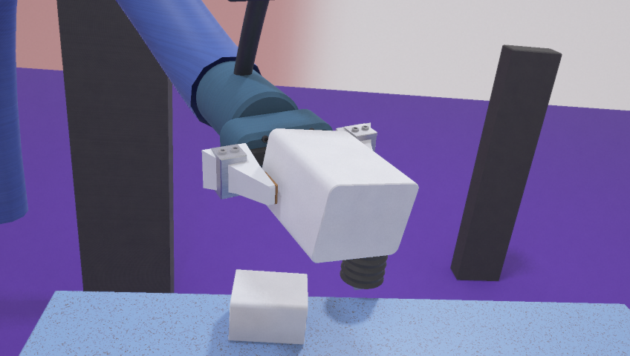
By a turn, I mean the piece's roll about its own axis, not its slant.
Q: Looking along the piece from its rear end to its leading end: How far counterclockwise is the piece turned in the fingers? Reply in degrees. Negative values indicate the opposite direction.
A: +11

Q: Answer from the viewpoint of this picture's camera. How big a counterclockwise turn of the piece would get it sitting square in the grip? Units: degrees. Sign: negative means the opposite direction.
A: +11

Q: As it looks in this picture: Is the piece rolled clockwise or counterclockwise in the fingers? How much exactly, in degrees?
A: clockwise, 11 deg

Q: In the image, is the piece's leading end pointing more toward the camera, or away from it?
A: toward
